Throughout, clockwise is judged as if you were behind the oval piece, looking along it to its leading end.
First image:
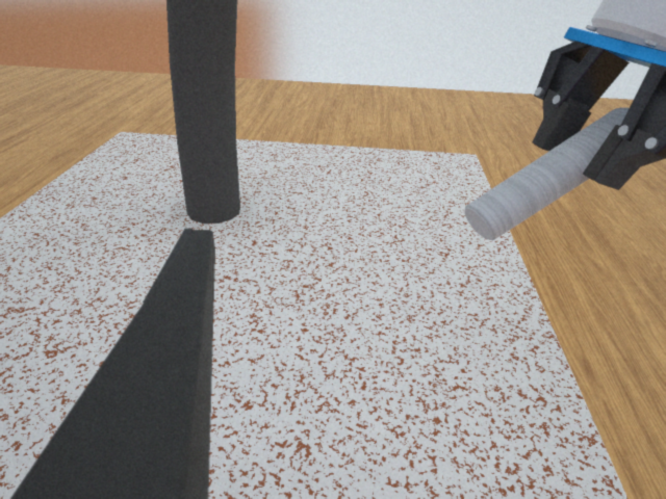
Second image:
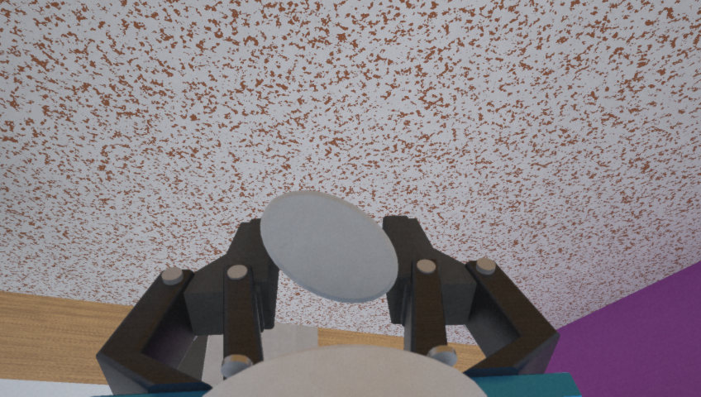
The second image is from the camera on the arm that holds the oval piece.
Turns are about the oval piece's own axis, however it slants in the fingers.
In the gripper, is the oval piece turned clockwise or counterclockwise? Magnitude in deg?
clockwise, 31.8°
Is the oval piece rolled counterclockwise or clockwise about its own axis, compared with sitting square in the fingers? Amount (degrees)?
clockwise, 31.8°
